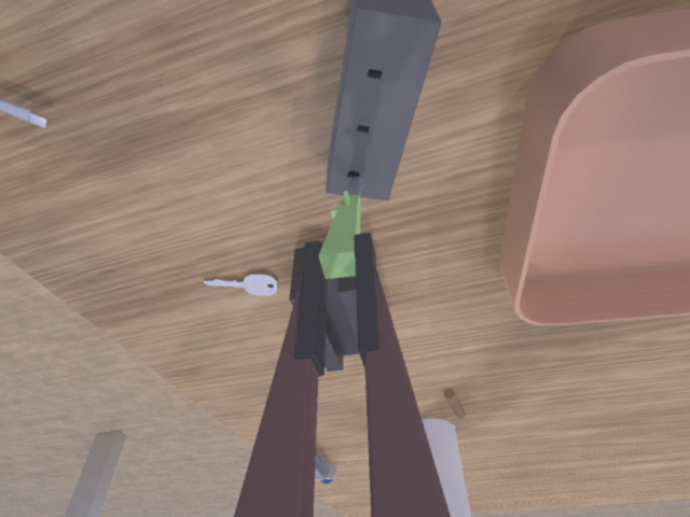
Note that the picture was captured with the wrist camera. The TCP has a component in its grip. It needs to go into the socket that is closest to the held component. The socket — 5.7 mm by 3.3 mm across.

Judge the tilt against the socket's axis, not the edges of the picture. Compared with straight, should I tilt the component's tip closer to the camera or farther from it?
Closer to the camera.

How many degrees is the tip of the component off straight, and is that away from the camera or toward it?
15°, away from the camera

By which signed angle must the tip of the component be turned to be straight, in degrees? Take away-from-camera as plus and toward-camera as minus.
-15°

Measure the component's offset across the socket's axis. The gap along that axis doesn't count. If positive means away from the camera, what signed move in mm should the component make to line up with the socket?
-2.1 mm

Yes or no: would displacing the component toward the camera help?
Yes

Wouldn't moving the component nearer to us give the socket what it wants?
Yes

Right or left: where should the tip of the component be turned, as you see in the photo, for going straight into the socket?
left

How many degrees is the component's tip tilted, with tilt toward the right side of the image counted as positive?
5°

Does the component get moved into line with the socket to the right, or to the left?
left

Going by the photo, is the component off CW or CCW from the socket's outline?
It's off 21° CCW.

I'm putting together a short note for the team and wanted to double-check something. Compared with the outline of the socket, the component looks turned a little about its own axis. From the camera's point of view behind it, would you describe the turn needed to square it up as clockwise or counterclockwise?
Clockwise

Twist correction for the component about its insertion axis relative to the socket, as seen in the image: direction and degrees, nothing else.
clockwise 21°
